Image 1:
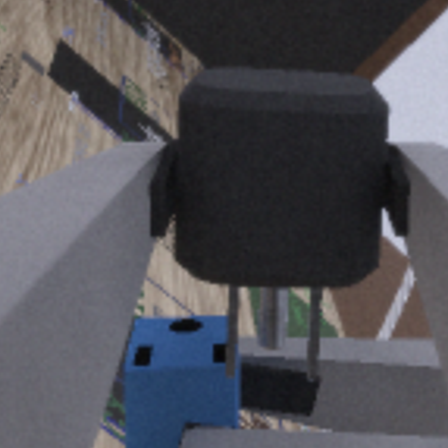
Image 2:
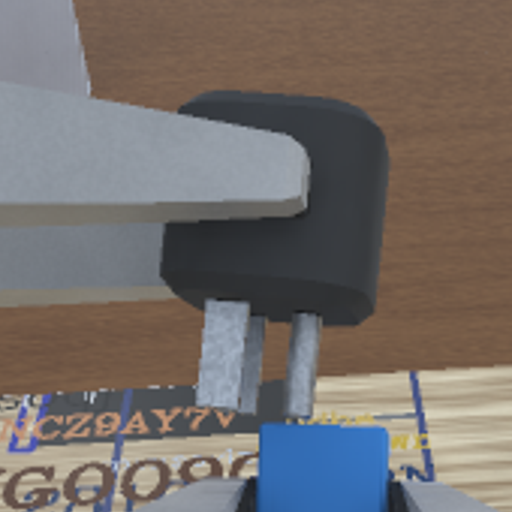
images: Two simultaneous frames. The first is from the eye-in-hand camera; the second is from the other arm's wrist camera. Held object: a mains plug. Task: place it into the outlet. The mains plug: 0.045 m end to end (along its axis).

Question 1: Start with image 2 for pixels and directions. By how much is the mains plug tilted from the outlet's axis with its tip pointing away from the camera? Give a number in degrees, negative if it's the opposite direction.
+3

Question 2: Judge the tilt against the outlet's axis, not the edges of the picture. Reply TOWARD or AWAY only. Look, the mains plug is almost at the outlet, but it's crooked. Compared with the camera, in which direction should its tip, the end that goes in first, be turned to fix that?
TOWARD

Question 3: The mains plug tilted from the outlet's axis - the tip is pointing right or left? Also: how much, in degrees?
left, 3°

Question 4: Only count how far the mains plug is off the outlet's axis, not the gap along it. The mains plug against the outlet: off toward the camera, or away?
toward the camera
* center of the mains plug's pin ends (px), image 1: (271, 359)
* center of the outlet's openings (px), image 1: (183, 340)
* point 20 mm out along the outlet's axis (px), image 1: (181, 227)
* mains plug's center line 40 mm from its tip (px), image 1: (283, 114)
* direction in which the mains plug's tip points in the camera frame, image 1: [-0.06, 0.99, 0.16]
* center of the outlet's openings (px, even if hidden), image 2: (327, 429)
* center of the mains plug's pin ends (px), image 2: (259, 414)
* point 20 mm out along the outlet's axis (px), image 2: (332, 313)
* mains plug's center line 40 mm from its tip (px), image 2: (285, 160)
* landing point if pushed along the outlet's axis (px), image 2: (259, 419)
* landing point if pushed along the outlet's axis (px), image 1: (271, 363)

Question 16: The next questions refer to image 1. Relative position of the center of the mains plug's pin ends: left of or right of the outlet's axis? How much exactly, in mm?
right, 14.4 mm

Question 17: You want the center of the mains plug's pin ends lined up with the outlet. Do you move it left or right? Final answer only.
left

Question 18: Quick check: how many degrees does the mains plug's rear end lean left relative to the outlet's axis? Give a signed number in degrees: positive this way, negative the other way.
-3
